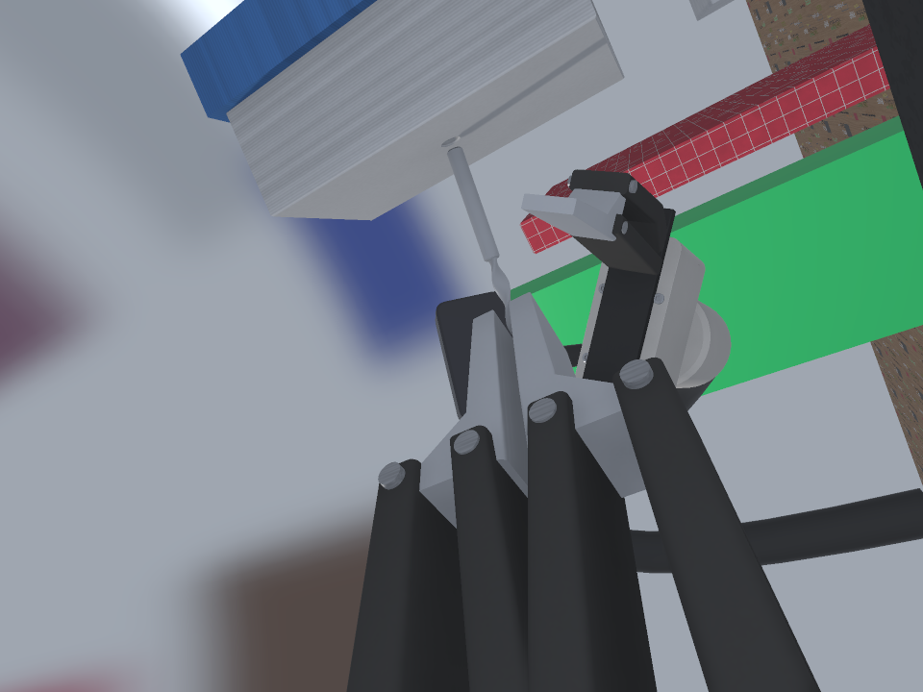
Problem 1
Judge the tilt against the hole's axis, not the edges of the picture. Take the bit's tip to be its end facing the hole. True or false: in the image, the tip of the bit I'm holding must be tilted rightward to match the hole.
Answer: False
